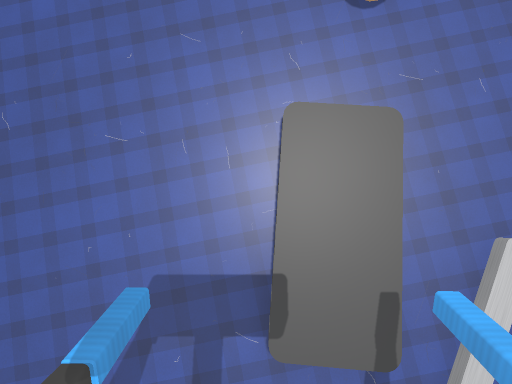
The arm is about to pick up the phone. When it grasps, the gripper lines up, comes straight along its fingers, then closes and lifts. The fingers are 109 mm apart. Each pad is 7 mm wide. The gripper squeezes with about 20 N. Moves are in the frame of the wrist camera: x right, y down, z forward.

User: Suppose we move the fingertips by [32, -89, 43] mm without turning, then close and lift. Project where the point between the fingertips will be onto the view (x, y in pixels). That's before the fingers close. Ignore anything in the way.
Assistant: [339, 103]

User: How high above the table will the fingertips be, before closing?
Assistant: 16 mm

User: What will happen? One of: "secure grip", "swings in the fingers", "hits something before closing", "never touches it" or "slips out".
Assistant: never touches it

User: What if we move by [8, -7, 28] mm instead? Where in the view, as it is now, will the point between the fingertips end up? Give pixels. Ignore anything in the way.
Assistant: [299, 263]
